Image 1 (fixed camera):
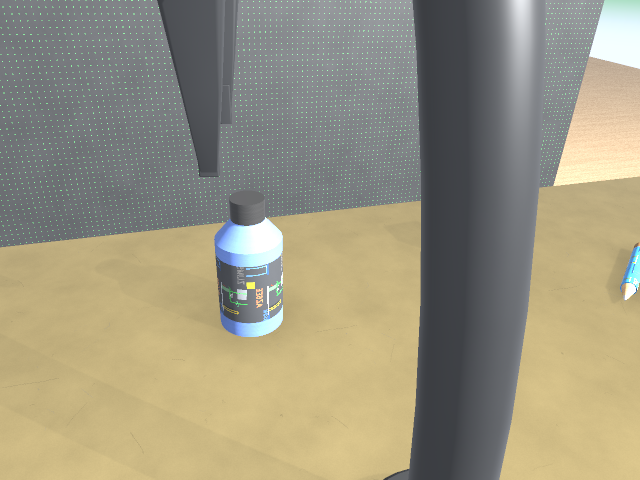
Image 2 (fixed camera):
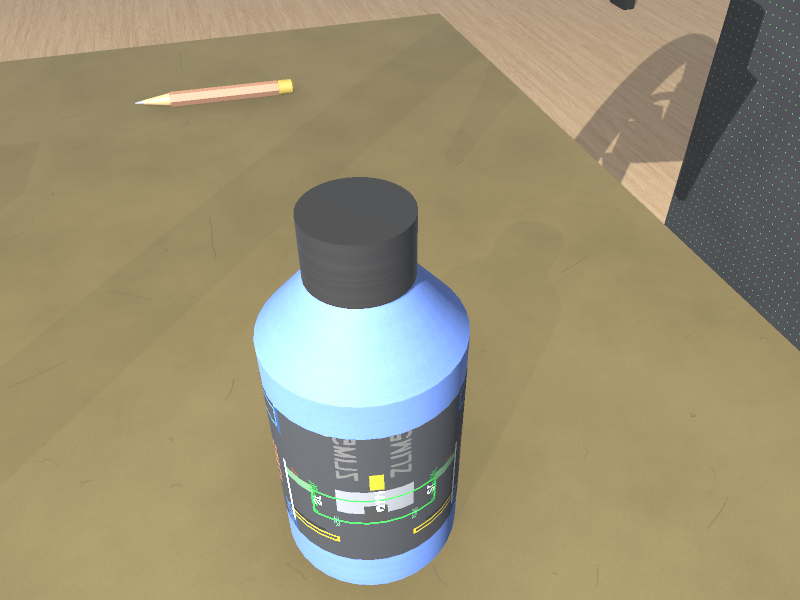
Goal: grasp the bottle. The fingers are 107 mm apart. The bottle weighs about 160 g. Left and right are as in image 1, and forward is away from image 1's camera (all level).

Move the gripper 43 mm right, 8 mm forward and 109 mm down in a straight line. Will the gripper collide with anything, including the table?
No.
